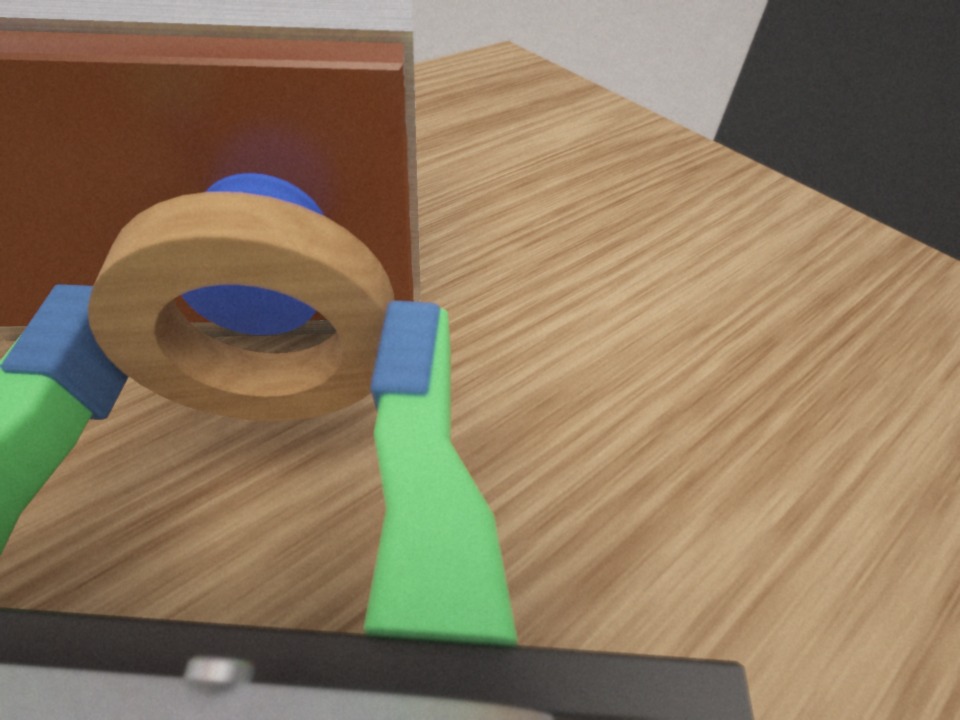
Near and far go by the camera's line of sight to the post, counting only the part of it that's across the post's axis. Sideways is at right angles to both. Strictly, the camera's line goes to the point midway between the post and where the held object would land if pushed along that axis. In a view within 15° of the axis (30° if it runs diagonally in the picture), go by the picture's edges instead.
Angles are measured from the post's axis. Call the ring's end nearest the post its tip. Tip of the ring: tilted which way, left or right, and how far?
2.0° to the left
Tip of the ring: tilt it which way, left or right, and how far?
2.0° to the right
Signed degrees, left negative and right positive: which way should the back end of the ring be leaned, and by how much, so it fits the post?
-2.0°
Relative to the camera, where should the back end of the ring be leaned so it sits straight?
Toward the camera
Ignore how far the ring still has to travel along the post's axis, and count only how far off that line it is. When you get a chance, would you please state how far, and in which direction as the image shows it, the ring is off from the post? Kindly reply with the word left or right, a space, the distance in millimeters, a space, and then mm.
right 2.5 mm
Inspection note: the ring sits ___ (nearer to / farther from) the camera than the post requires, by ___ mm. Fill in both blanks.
Nearer to, 6.5 mm
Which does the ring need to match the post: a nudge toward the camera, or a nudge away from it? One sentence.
It needs a nudge away from the camera.
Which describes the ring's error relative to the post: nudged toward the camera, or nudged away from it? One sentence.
It's nudged toward the camera.
